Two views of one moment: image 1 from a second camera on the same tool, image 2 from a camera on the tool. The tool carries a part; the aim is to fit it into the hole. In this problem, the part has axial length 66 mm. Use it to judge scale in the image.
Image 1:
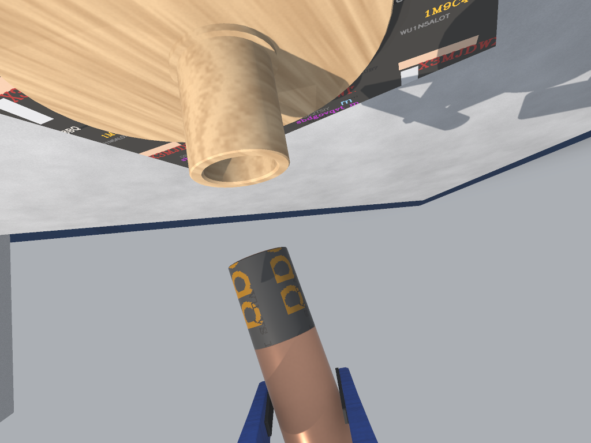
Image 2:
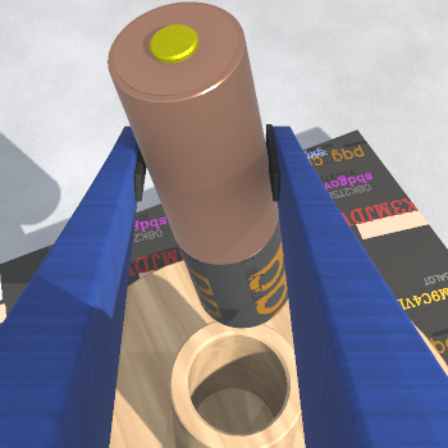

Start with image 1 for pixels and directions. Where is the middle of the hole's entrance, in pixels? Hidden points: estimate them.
[241, 171]
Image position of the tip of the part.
[257, 257]
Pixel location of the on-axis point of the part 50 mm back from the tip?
[317, 430]
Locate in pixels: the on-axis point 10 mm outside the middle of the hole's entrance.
[246, 205]
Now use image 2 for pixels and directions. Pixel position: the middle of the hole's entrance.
[237, 381]
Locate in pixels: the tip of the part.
[244, 283]
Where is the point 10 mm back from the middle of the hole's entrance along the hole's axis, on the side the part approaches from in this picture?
[239, 361]
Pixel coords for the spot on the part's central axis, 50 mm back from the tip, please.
[196, 120]
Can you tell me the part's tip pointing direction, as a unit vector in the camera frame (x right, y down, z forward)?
[0.17, 0.66, 0.74]
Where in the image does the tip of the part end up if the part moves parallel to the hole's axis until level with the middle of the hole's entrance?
[240, 336]
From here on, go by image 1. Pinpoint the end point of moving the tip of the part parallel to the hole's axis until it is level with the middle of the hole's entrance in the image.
[245, 181]
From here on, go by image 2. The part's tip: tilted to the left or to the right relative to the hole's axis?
Right
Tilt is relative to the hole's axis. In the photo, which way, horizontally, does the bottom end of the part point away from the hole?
Right
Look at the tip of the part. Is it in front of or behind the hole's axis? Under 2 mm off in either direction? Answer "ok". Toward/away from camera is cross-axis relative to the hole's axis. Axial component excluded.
Behind
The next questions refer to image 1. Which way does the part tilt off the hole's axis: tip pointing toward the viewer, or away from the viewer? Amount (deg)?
Away, 2 degrees
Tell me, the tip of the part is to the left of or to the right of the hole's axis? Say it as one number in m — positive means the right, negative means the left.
0.0008
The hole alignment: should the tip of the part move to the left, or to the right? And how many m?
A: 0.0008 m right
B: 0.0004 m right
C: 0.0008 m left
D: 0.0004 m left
C
